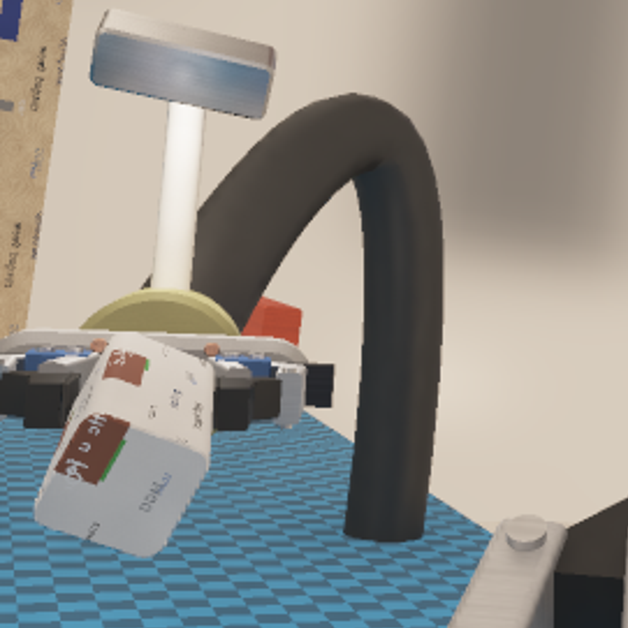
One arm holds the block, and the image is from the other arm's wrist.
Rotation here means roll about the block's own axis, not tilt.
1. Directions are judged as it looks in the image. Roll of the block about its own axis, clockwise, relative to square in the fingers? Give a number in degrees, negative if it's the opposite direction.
22.6

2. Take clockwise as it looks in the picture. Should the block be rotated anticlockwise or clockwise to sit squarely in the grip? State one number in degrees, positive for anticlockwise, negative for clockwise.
22.6

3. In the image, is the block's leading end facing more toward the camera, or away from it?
Toward

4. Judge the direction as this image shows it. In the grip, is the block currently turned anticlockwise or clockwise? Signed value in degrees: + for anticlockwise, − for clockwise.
-22.6
